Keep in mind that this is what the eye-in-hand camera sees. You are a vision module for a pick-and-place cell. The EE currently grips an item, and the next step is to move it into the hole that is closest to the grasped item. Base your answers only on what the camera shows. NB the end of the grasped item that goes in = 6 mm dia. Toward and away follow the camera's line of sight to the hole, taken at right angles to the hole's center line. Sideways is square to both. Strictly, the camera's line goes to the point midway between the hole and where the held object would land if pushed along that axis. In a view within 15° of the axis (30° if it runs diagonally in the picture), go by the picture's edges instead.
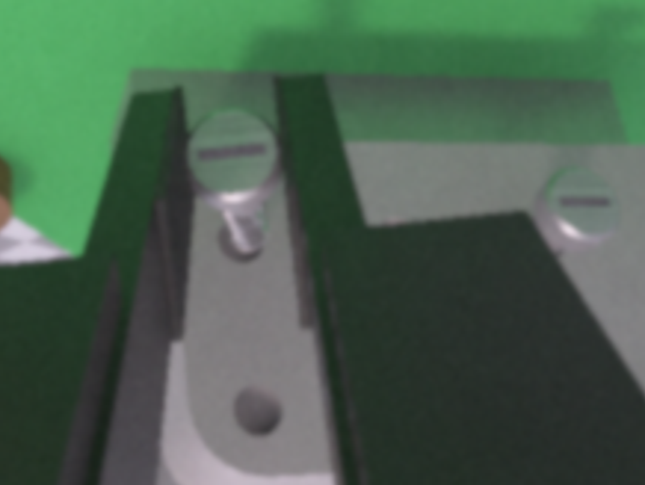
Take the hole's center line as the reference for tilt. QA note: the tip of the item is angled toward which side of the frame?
Right
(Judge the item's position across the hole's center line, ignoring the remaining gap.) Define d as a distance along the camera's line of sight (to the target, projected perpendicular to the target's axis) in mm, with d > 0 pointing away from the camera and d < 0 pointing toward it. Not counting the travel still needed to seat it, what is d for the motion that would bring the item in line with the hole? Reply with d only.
-0.9
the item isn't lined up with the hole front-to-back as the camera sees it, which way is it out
back, away from the camera
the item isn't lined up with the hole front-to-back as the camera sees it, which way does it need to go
forward, toward the camera
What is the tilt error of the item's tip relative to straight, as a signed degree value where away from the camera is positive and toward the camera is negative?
+14°
